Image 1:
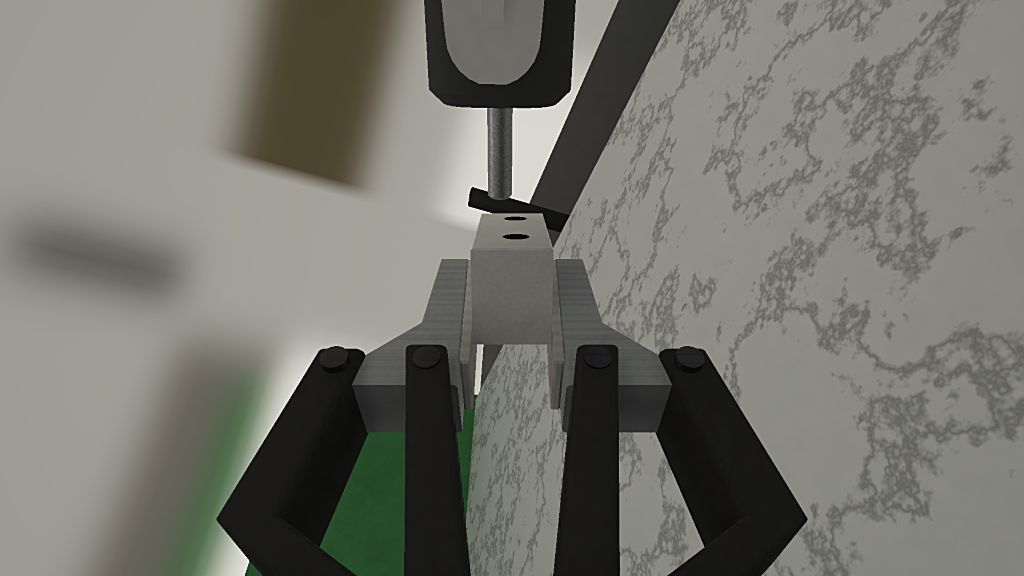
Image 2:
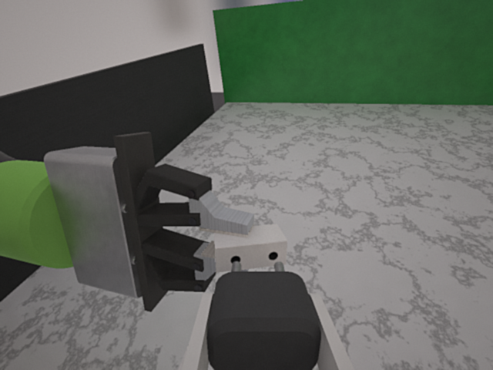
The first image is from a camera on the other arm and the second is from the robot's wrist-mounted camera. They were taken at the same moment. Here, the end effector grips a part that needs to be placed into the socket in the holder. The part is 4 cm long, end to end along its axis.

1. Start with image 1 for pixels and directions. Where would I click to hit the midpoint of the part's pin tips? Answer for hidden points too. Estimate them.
(500, 182)
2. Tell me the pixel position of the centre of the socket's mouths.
(515, 226)
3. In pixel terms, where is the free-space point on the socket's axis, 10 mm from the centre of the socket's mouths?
(515, 177)
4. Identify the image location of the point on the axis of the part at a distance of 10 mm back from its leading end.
(500, 130)
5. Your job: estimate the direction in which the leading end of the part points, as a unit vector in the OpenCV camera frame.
[-0.01, 0.89, 0.46]
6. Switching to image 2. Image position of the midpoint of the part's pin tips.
(257, 264)
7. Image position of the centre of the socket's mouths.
(254, 258)
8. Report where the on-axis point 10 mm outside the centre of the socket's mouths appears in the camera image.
(259, 271)
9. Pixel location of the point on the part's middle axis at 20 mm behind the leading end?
(260, 300)
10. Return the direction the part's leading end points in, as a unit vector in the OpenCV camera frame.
[0.00, -0.32, 0.95]
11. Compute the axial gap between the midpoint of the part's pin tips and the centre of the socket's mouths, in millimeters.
9.1
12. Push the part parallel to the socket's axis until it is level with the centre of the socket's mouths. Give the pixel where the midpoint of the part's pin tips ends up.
(253, 253)
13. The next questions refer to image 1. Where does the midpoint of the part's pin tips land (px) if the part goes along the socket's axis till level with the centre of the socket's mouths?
(501, 227)
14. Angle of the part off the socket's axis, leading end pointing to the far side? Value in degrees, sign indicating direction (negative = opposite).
10
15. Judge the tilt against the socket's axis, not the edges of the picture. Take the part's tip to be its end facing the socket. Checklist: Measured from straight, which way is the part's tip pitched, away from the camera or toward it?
The tip is pitched 10° away from the camera.
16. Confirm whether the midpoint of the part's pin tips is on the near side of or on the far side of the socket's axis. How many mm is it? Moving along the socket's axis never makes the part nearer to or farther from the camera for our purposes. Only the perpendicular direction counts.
0.6 mm to the near side
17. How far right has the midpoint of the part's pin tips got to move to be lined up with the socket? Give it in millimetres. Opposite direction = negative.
3.0
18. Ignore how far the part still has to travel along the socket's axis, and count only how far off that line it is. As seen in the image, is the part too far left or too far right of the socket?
Too far left
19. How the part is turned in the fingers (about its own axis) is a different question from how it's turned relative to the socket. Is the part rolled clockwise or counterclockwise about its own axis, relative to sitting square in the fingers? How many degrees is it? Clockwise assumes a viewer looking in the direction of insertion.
0°
